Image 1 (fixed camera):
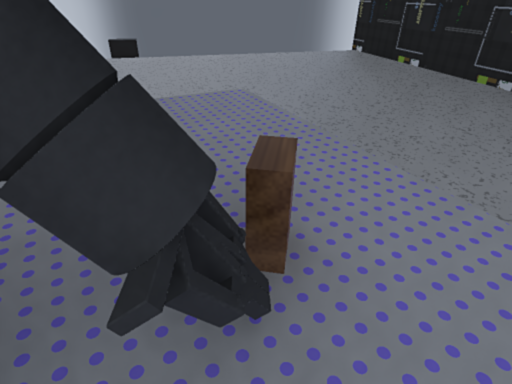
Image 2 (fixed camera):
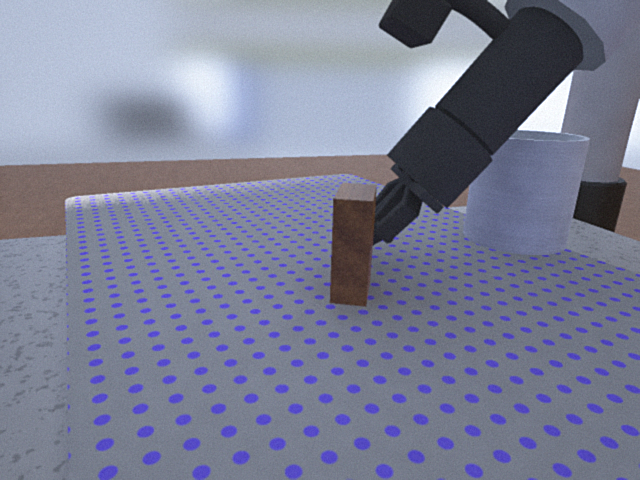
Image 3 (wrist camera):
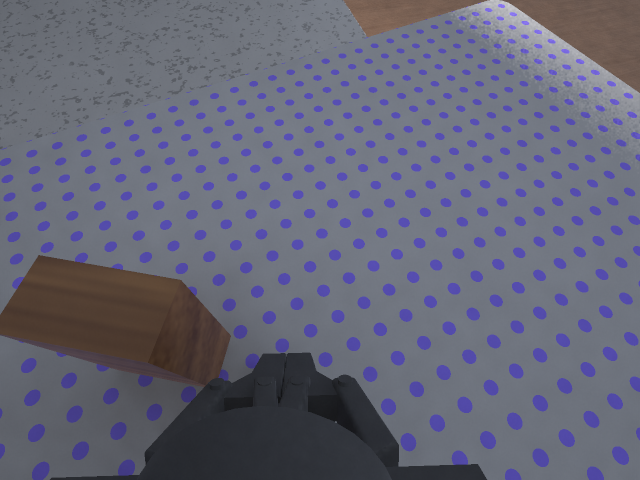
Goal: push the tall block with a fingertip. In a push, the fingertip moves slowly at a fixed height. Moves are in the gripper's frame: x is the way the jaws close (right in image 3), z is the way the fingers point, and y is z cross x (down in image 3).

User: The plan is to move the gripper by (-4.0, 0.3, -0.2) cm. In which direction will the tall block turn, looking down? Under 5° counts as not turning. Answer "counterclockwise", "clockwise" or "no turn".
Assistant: clockwise

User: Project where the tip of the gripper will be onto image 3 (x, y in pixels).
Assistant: (180, 375)

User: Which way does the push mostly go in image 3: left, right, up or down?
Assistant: left

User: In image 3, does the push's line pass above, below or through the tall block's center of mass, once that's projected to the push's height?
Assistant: Below it

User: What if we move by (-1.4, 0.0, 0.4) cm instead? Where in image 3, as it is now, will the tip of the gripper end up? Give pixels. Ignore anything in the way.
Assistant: (251, 359)

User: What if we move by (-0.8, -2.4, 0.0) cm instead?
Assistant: (263, 305)

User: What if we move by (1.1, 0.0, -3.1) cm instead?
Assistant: (318, 418)
